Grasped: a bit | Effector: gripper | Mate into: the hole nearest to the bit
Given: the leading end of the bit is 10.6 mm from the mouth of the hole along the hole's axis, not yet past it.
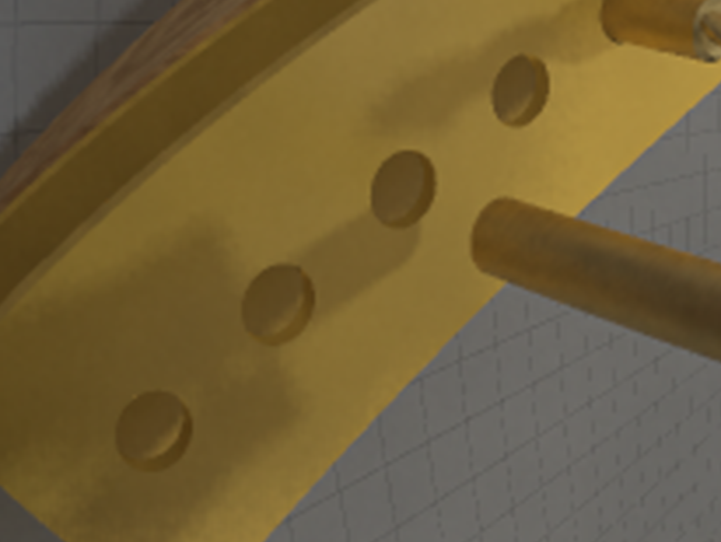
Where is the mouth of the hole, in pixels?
(404, 189)
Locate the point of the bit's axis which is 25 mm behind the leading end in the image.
(692, 302)
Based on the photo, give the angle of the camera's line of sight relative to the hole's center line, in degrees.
36°
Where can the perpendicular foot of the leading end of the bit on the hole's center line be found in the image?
(460, 217)
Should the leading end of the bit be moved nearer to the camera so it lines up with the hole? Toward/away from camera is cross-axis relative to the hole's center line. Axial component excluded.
Yes
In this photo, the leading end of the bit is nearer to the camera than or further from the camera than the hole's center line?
Further
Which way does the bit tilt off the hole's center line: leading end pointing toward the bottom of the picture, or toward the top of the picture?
Down
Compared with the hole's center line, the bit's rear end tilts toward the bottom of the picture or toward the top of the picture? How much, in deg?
Up, 4°
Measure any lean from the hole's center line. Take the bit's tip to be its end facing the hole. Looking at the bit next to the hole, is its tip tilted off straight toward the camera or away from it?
Its tip is tilted off toward the camera.
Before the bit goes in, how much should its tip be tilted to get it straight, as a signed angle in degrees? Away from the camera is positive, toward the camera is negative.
+4°
